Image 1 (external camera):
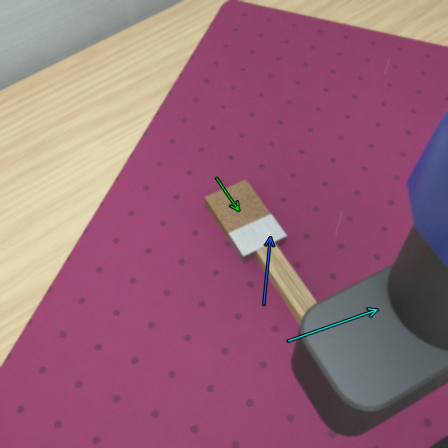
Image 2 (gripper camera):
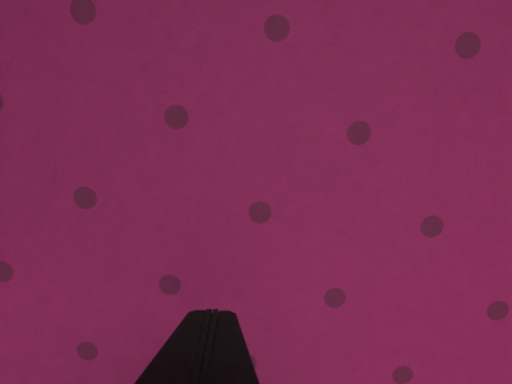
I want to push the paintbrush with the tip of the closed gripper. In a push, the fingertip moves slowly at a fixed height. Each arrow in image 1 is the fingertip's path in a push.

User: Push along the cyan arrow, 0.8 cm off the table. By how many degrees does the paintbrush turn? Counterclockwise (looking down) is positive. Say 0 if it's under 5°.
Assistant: 29
